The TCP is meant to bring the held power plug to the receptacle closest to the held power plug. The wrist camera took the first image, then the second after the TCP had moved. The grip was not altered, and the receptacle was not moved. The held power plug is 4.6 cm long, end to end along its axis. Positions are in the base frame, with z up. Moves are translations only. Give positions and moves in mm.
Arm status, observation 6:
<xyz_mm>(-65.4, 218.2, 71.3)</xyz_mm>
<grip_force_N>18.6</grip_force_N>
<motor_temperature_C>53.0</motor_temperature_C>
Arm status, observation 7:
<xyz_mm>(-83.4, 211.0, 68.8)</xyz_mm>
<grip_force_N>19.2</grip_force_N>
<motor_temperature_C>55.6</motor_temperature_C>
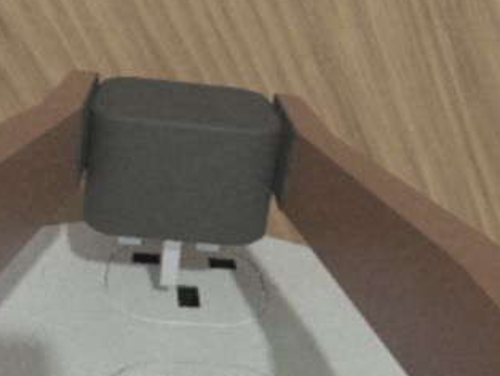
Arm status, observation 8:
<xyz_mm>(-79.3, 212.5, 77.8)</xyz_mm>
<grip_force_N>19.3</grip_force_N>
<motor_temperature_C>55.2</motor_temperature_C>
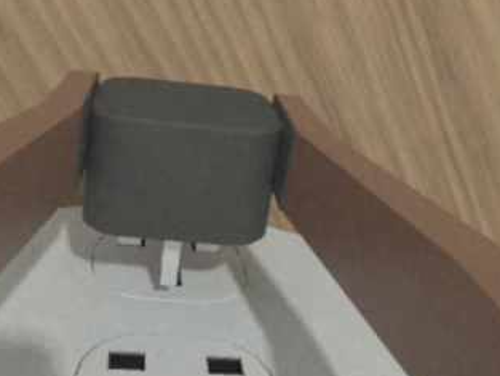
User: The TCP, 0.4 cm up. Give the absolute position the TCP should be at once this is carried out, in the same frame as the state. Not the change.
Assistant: (-79.3, 212.5, 81.8)
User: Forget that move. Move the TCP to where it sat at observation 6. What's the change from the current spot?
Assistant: (13.9, 5.7, -6.5)
